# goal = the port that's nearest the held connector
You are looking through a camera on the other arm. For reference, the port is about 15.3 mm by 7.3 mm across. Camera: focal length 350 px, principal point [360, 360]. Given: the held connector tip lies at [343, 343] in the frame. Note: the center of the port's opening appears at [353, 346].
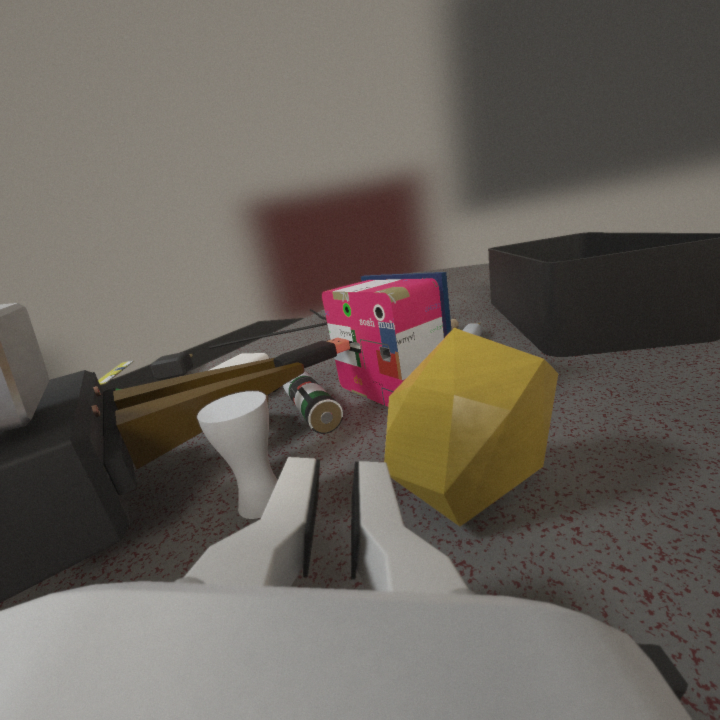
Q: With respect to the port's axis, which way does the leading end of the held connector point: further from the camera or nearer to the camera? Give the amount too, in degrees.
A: 0°
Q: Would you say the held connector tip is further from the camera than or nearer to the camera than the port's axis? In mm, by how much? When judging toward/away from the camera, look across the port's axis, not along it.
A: Further, 5.9 mm
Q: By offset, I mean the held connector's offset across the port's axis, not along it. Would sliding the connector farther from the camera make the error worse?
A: Yes
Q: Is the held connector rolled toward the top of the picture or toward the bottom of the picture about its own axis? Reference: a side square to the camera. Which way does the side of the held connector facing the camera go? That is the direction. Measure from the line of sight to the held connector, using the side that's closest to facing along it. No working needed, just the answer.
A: Down
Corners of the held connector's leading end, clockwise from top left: [336, 337], [348, 339], [350, 349], [338, 346]
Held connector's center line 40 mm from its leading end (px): [288, 362]
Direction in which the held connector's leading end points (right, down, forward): [0.80, -0.32, 0.51]
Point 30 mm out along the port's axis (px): [313, 361]
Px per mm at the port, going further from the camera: 0.8
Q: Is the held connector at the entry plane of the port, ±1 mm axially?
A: No
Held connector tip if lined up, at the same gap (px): [350, 348]
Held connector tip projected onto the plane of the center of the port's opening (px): [347, 341]
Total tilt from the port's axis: 0°
